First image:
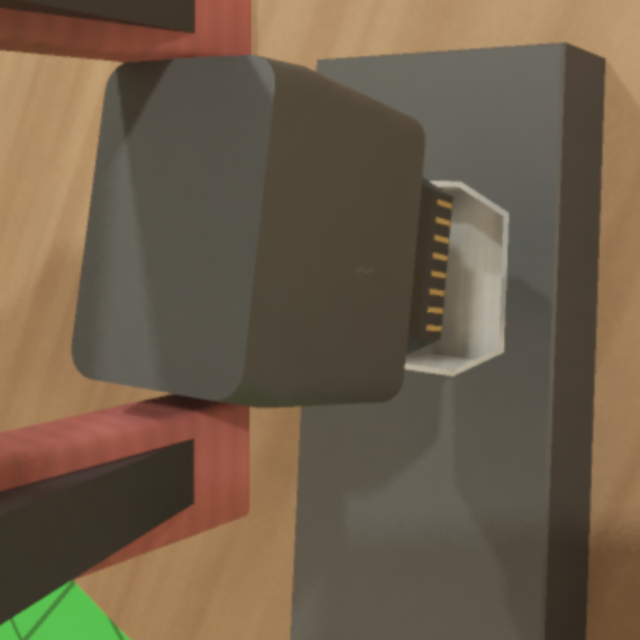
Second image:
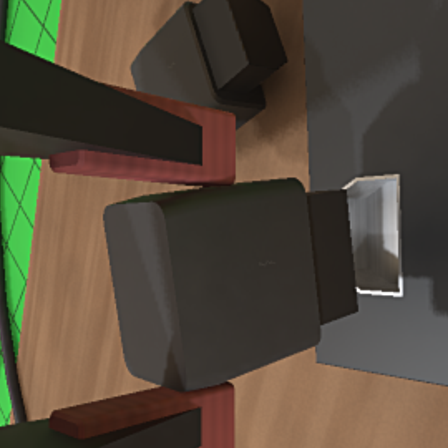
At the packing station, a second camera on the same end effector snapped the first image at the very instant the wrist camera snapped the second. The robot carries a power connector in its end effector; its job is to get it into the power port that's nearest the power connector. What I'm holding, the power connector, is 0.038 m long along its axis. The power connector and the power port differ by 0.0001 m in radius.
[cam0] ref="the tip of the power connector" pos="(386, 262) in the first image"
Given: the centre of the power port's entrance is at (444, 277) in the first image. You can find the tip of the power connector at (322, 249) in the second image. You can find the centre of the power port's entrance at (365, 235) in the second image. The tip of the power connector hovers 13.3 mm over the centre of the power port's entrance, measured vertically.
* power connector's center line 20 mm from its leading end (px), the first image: (288, 243)
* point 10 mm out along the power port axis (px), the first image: (400, 279)
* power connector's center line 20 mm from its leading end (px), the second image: (238, 271)
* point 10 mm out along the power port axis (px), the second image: (334, 238)
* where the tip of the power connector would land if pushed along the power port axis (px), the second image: (364, 245)
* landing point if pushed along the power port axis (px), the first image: (446, 262)

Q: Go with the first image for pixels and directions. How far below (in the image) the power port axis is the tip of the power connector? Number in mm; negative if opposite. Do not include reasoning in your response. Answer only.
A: -1.8

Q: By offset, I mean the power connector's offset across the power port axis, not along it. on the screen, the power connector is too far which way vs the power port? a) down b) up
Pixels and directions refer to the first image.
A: b

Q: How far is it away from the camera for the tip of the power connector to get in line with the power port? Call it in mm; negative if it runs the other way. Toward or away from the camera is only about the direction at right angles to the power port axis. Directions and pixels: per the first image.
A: 0.3

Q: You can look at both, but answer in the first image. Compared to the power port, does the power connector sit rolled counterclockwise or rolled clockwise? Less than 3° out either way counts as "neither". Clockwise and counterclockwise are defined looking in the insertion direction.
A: neither

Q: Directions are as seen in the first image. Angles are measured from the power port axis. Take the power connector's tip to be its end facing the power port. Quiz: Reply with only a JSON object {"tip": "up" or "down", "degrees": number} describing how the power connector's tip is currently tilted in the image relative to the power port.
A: {"tip": "down", "degrees": 5}

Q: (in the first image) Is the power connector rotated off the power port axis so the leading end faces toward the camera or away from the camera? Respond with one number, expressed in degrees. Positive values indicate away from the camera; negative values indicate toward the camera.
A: 5
